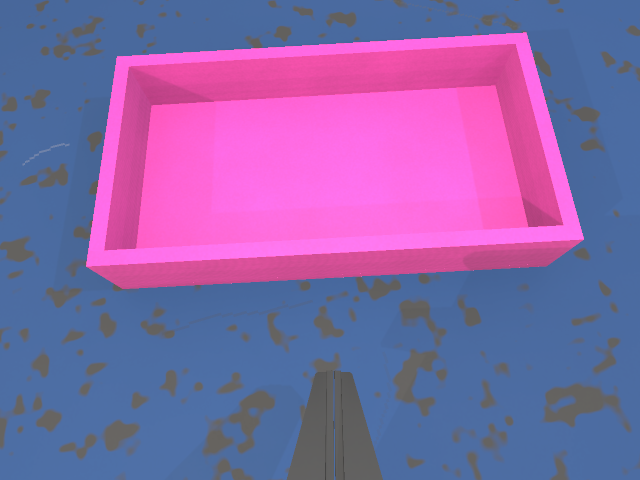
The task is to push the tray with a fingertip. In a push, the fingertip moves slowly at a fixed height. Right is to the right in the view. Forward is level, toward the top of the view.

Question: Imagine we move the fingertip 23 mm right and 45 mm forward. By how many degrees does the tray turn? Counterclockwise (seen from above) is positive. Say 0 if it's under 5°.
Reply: 14
